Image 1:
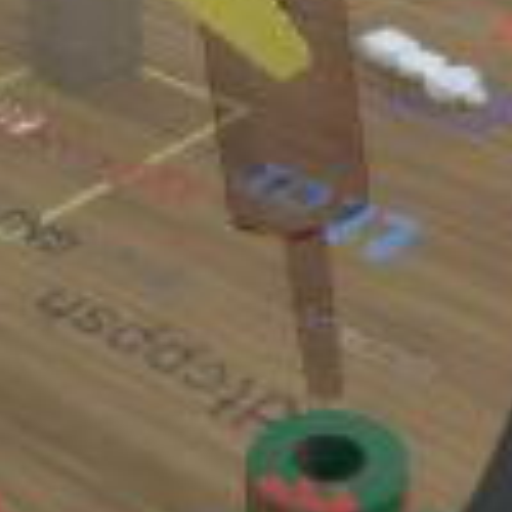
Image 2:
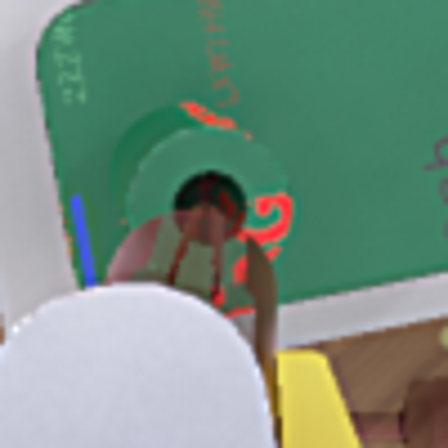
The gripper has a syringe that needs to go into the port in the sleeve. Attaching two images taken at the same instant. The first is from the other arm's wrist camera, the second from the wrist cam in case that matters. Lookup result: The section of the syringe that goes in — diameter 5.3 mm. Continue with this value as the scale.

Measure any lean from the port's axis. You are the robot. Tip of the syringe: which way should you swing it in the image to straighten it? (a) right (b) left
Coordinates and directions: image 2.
b
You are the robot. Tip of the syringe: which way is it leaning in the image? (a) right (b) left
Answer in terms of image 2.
a
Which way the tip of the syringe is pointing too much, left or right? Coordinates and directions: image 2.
It points too much to the right.
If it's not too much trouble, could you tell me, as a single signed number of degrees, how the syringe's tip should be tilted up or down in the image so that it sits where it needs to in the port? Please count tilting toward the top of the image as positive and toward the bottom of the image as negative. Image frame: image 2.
-6°
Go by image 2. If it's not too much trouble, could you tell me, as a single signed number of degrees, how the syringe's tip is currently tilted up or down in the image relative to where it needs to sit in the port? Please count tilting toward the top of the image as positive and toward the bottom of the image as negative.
+6°
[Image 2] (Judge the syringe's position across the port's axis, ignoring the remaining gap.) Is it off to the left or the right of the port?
left
